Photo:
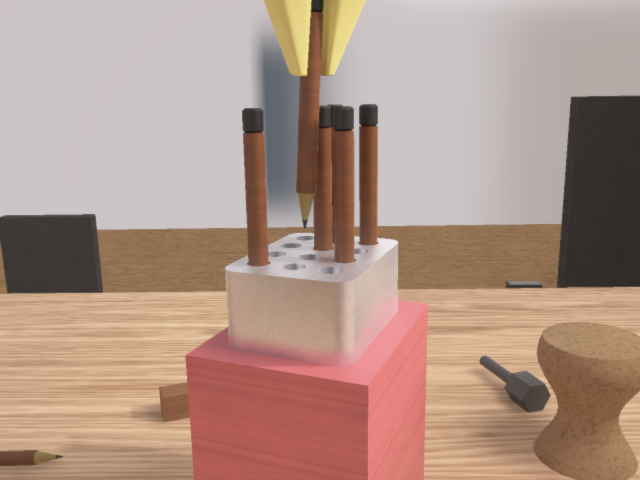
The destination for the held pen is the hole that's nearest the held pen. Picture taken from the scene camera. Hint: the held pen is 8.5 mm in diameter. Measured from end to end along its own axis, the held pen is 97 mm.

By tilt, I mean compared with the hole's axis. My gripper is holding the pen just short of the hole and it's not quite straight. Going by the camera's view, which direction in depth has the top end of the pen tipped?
Away from the camera

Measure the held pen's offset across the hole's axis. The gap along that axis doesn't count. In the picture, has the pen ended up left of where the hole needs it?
Yes

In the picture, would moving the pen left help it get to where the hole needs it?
No

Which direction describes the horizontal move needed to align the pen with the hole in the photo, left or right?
Right

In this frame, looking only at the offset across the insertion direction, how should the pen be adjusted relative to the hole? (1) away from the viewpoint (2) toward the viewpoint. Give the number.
1

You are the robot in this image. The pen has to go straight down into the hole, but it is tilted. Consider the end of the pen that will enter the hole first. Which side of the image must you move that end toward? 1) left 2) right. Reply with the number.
2

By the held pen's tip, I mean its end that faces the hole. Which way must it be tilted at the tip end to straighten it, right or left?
right
